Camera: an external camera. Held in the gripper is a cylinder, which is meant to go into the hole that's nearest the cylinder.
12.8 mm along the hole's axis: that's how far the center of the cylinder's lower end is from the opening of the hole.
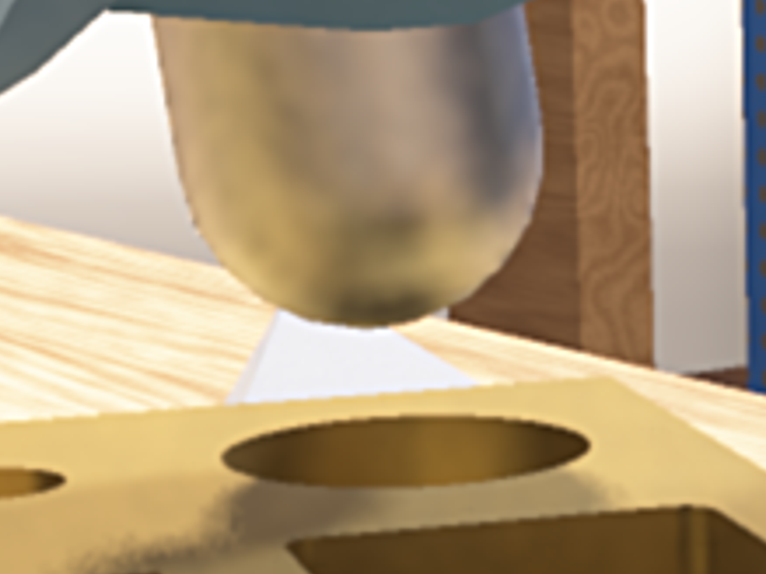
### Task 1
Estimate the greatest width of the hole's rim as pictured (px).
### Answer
370

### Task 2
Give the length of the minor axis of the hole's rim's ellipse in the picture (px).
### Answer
73

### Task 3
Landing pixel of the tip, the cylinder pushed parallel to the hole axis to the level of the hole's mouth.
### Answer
(396, 463)

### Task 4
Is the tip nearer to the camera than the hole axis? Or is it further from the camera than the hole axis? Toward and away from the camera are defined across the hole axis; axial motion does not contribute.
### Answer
nearer

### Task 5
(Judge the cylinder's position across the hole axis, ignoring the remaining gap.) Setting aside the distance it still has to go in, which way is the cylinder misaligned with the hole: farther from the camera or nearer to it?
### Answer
Nearer

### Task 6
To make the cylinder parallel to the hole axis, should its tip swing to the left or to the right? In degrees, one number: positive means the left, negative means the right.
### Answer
7

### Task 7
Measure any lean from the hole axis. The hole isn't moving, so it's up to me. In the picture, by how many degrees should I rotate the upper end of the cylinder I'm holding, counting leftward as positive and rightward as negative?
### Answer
-7°

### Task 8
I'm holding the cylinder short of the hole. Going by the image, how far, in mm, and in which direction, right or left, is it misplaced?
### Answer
1.1 mm, left

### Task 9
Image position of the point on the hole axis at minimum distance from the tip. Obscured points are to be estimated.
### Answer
(402, 311)

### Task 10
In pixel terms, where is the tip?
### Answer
(390, 322)

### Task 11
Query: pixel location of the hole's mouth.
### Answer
(407, 450)

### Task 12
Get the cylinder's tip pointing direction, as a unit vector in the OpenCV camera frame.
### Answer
[0.14, 0.97, 0.20]
